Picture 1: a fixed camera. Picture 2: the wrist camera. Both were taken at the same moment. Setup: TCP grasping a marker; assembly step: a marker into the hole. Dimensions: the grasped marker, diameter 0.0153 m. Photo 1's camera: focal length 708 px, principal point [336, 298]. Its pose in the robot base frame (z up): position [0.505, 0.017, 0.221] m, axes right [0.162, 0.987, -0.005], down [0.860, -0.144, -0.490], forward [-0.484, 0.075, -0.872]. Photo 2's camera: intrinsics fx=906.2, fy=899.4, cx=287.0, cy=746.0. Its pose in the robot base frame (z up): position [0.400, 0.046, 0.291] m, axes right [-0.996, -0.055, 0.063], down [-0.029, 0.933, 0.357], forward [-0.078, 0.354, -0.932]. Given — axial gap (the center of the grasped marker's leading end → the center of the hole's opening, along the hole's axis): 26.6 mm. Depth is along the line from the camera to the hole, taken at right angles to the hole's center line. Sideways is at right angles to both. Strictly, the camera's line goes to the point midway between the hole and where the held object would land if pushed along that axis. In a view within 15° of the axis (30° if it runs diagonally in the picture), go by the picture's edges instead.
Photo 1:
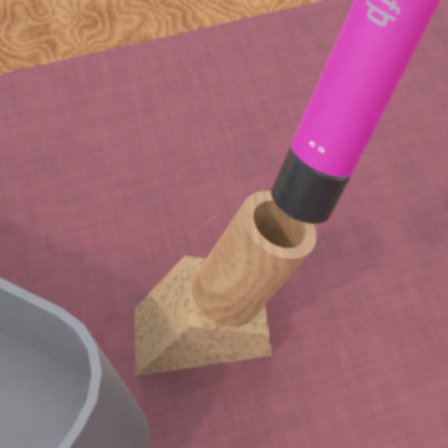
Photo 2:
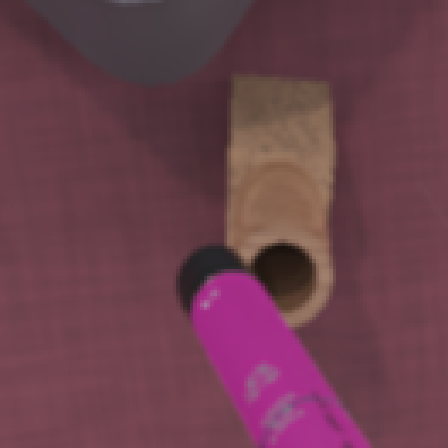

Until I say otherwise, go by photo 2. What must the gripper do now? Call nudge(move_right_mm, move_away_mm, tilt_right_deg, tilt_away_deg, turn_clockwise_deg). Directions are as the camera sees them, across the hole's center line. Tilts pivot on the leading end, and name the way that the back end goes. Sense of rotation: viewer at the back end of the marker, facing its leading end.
nudge(15.1, 10.5, -16, 0, 0)
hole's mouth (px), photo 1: [279, 224]
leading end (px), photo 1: [299, 206]
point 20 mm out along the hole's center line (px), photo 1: [312, 180]
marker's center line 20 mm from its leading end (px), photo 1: [333, 134]
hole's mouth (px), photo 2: [282, 278]
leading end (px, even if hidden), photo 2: [212, 282]
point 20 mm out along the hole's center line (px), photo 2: [284, 319]
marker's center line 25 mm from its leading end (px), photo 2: [246, 339]
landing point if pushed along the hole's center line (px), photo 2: [215, 228]
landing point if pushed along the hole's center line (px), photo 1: [253, 265]
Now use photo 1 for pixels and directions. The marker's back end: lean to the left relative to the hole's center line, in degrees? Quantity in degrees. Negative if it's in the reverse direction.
10
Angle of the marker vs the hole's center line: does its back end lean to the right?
no
